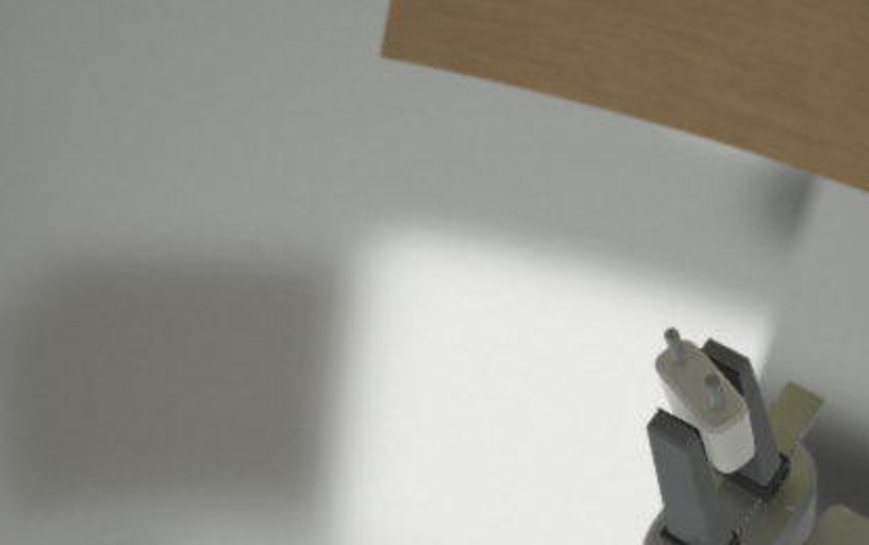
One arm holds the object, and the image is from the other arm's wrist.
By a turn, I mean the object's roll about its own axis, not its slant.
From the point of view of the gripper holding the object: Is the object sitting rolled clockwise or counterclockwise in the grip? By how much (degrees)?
counterclockwise, 21 deg
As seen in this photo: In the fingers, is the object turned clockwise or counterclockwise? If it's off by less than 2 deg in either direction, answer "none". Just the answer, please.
clockwise
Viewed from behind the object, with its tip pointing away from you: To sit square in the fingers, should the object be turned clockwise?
yes
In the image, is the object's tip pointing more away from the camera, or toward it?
toward
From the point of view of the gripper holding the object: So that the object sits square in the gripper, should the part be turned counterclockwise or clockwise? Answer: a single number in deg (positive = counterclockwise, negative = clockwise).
-21
